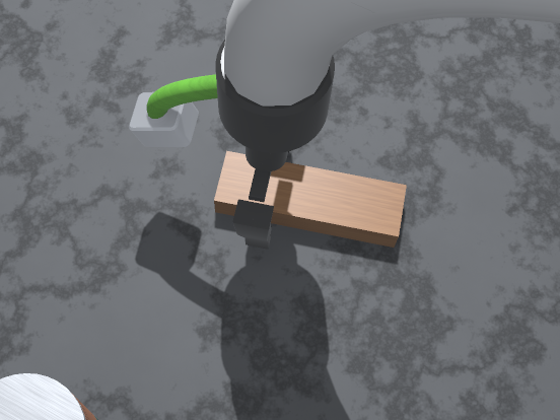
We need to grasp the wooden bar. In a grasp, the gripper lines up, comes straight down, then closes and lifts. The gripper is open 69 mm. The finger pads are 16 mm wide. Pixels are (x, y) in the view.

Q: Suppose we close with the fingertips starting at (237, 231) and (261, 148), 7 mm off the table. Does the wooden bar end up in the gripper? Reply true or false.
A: true
